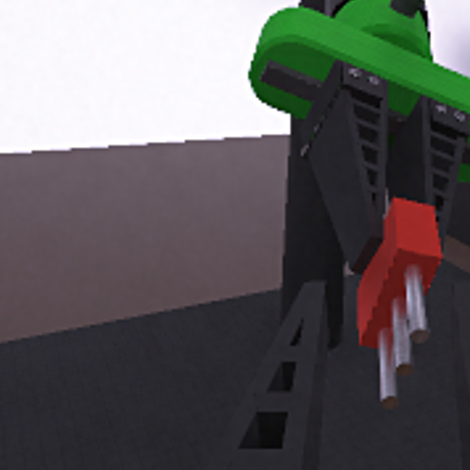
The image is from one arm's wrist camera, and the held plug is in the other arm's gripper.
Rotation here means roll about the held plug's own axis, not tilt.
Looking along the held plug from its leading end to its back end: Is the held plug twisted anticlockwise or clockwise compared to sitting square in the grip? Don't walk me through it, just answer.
anticlockwise
